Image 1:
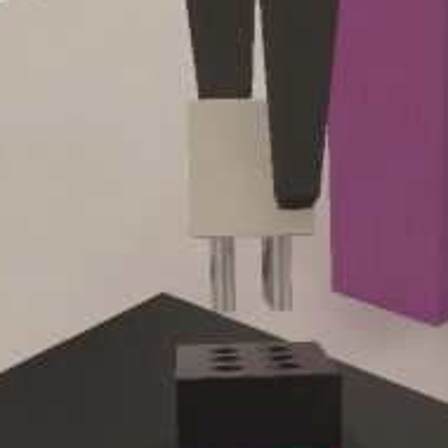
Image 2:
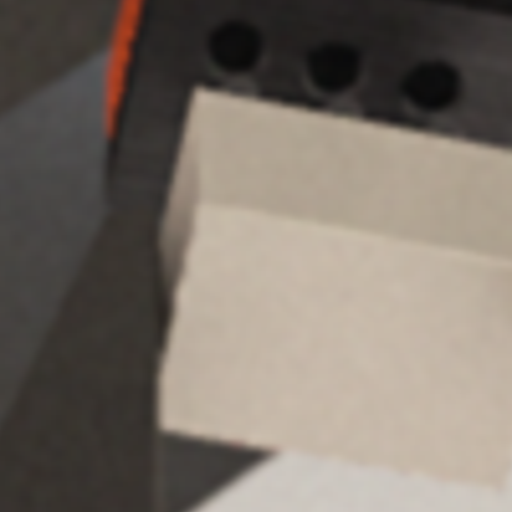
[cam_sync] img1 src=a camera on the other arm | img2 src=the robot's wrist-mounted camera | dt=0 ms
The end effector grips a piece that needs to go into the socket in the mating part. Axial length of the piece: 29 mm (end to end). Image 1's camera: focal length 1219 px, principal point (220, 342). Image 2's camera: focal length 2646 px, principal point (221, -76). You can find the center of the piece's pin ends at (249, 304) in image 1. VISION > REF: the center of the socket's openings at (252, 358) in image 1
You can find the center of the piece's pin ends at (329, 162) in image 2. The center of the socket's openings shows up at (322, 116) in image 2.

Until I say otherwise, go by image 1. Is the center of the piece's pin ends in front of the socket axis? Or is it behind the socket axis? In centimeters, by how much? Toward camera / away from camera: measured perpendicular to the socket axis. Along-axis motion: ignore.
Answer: 0.00 cm

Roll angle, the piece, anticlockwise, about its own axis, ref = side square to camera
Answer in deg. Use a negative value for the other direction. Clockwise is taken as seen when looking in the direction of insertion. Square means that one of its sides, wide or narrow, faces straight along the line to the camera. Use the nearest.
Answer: 3

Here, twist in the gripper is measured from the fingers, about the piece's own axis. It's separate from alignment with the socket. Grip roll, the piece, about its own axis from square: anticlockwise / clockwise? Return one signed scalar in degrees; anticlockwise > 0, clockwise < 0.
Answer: -15
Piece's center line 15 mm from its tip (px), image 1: (247, 202)
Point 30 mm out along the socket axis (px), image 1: (247, 154)
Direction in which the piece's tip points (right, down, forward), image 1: [0.03, 0.99, 0.14]
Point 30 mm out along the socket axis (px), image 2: (351, 296)
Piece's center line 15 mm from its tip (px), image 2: (342, 253)
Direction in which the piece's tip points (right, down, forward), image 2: [-0.02, -0.34, 0.94]
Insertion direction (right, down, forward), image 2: [-0.03, -0.34, 0.94]
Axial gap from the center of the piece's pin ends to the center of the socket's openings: 0.81 cm
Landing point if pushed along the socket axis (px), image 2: (322, 119)
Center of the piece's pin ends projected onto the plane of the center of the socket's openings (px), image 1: (250, 358)

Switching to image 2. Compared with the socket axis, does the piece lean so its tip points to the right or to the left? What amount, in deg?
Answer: 0°

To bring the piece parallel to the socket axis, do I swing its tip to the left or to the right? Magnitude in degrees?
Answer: 0°
